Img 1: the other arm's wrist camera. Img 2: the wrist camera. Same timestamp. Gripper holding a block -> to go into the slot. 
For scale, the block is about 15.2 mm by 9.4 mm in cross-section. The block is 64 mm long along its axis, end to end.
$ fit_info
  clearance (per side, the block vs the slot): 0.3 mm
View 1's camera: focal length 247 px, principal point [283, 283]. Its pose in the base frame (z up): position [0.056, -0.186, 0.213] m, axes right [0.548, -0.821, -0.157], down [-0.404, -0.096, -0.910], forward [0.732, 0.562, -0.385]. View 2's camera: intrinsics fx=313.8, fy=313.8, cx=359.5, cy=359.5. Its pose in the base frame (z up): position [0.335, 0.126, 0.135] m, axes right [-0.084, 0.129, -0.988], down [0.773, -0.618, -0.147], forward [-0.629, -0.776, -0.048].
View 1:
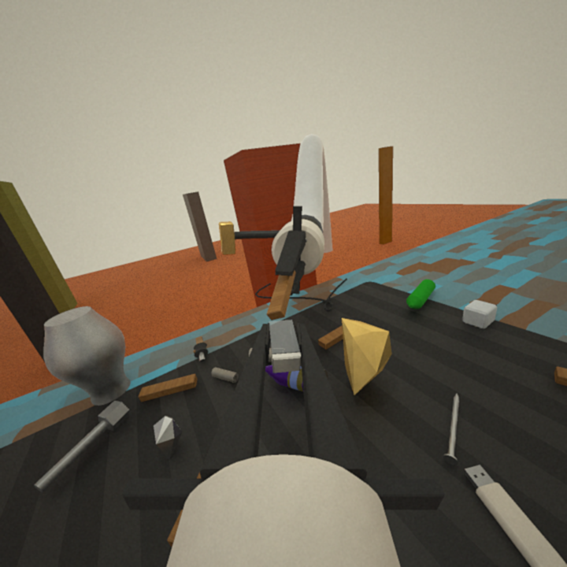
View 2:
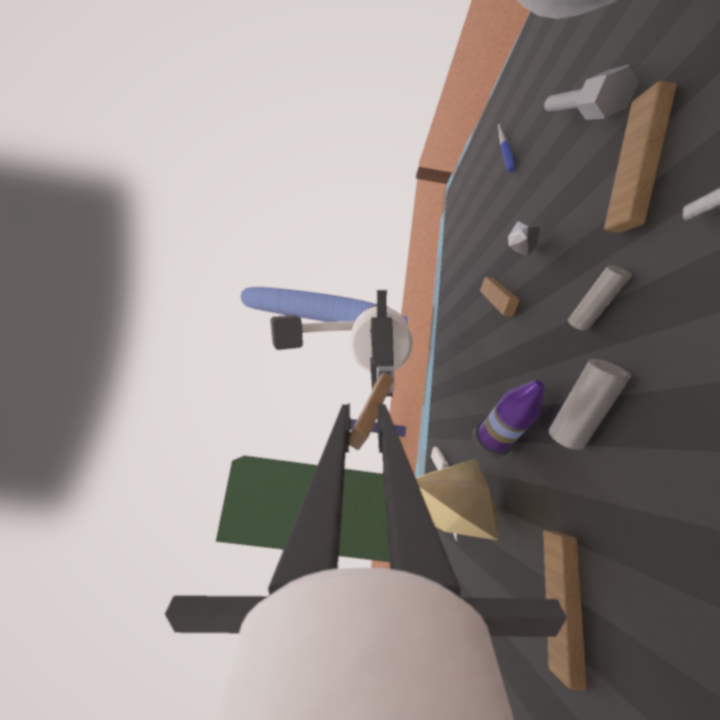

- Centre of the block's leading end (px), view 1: [275, 316]
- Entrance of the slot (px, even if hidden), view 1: [280, 327]
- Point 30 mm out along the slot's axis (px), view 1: [277, 308]
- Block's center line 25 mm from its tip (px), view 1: [281, 296]
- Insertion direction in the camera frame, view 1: [0.11, 0.43, -0.89]
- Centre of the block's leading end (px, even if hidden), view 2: [384, 381]
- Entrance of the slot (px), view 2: [385, 380]
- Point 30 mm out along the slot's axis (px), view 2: [387, 391]
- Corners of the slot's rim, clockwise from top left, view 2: [379, 370], [392, 370], [392, 390], [379, 390]
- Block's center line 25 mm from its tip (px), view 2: [375, 401]
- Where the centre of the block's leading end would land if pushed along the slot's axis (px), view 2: [383, 376]
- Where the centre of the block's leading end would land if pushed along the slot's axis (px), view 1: [276, 325]
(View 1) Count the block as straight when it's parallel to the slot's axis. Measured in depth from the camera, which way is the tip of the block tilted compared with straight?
Away from the camera
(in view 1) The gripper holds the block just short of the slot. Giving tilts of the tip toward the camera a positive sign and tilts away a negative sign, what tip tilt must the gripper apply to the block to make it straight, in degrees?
+13.9°
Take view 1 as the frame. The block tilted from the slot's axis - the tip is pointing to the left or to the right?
Left
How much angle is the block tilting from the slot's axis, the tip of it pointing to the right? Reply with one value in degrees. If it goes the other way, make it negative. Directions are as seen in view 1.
-18.6
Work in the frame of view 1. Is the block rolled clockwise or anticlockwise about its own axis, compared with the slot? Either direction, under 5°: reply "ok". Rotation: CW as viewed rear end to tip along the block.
Clockwise
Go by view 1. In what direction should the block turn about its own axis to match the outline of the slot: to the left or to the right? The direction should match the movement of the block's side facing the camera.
Right
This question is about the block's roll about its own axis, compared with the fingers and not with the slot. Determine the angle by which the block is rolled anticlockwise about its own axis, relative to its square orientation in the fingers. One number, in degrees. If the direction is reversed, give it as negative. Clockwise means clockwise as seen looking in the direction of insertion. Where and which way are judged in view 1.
-26.8
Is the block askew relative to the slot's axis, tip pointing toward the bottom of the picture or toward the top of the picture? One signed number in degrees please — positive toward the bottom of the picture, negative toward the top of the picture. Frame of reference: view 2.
-16.8
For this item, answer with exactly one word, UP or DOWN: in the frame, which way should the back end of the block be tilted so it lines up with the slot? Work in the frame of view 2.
UP
